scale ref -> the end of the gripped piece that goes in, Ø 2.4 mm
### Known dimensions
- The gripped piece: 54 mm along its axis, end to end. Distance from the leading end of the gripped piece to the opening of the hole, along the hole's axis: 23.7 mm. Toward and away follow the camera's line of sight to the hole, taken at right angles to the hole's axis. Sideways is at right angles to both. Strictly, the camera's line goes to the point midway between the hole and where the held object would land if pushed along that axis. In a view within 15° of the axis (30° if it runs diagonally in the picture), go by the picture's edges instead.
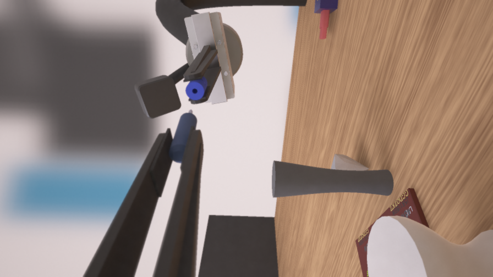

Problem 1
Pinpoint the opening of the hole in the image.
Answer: [194, 91]
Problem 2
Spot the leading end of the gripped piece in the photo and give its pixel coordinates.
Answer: [191, 109]
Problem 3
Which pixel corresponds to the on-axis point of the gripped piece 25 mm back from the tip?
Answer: [186, 127]
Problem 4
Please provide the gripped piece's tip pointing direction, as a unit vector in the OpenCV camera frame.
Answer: [-0.09, -0.45, 0.89]
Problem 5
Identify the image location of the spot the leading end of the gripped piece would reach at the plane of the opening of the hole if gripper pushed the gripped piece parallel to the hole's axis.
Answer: [196, 98]
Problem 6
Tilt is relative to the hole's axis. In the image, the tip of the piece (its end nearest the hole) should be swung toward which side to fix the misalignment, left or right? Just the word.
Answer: right
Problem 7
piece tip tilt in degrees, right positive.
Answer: -4
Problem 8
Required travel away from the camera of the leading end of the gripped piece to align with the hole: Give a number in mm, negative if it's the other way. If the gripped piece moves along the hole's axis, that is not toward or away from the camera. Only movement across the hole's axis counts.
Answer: -3.8
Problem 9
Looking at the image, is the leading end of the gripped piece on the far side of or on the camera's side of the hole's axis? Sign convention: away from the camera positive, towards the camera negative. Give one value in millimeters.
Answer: 3.8
